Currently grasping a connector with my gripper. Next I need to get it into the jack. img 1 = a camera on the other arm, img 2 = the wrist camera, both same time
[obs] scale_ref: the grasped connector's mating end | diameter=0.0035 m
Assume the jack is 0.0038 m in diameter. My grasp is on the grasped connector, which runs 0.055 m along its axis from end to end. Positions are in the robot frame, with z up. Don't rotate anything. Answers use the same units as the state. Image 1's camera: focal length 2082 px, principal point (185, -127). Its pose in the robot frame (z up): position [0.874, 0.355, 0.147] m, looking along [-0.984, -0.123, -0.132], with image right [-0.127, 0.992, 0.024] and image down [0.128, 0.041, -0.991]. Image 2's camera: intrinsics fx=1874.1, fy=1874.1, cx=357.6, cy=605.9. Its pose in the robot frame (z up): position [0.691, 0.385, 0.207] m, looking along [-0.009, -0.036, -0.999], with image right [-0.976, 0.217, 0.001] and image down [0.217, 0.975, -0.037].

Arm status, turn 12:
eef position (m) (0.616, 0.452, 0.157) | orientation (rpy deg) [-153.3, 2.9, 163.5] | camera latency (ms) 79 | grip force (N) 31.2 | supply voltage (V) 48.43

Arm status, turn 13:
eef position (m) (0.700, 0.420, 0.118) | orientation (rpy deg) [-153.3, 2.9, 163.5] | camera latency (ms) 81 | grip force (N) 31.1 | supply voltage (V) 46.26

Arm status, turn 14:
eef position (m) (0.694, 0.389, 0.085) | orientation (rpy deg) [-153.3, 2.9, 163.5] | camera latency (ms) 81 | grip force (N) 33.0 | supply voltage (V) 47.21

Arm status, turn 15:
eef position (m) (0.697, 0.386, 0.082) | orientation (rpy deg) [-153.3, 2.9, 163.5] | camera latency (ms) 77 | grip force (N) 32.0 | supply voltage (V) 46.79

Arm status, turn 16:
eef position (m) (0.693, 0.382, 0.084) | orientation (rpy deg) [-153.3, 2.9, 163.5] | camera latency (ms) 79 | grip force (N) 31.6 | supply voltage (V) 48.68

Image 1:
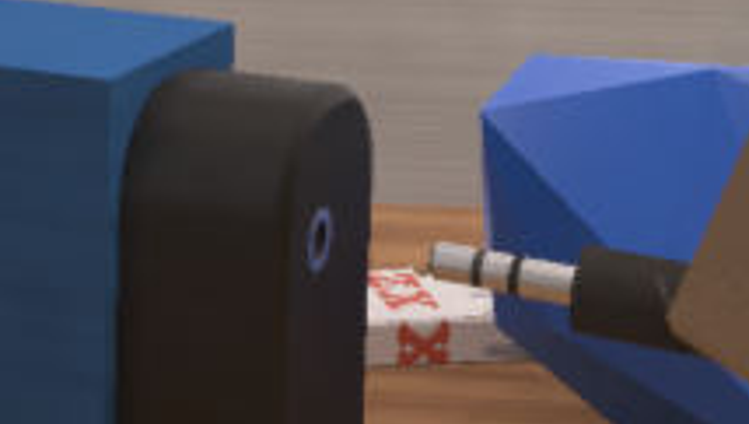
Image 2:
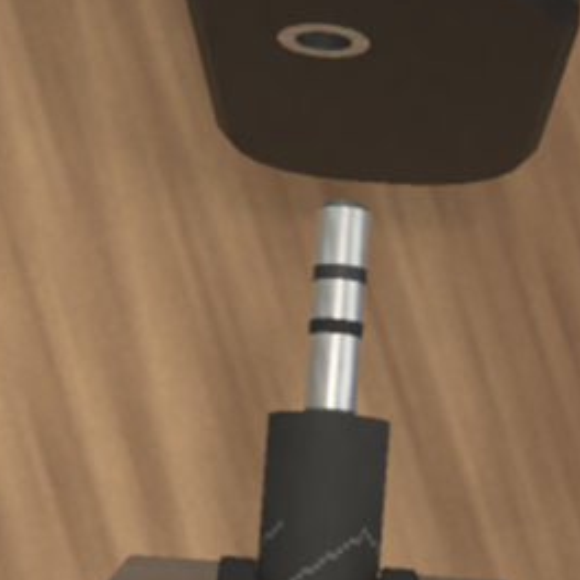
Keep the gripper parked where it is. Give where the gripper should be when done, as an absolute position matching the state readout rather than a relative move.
(0.693, 0.382, 0.084)
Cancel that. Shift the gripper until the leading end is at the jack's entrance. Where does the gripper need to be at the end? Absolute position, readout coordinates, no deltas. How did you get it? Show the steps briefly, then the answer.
Now at (0.693, 0.382, 0.084)
Move by (-0.001, -0.011, 0.001)
x: 0.693 - 0.001 = 0.692
y: 0.382 - 0.011 = 0.371
z: 0.084 + 0.001 = 0.085
Answer: (0.692, 0.371, 0.085)
